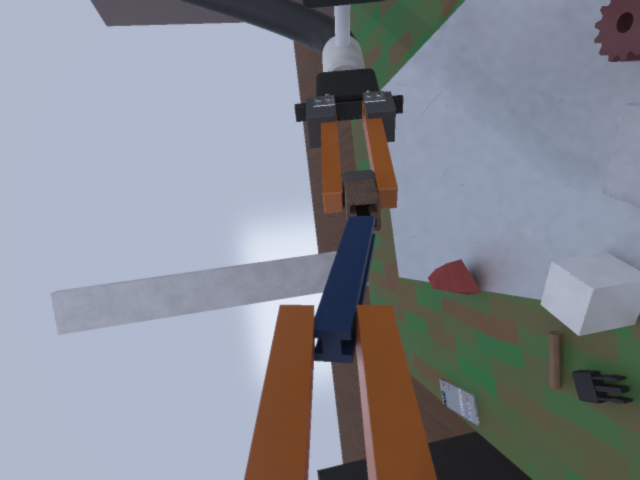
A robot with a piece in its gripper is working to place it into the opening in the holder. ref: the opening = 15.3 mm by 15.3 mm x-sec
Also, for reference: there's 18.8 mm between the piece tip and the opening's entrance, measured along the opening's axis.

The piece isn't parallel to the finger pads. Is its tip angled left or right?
Right
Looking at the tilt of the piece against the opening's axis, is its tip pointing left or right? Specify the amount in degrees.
Right, 10 degrees
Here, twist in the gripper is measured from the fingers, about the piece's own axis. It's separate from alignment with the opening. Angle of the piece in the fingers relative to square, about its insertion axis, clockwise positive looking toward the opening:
-5°
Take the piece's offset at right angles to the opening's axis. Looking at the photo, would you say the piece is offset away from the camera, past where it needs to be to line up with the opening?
No
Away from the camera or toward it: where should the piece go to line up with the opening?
Away from it
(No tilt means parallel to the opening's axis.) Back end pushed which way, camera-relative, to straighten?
Away from the camera.
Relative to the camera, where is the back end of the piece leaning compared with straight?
Toward the camera
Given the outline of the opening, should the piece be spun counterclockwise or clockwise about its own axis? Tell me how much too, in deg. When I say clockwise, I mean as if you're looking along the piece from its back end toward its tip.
Clockwise, 1 degree
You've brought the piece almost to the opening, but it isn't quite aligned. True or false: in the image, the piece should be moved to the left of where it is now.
False
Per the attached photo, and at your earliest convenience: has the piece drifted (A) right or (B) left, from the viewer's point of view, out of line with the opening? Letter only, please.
B
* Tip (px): (362, 227)
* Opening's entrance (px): (363, 216)
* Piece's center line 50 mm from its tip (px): (349, 276)
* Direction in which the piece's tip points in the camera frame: [0.20, -0.45, 0.87]
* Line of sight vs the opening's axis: 24 degrees
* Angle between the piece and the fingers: 11 degrees
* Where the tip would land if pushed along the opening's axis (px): (359, 213)
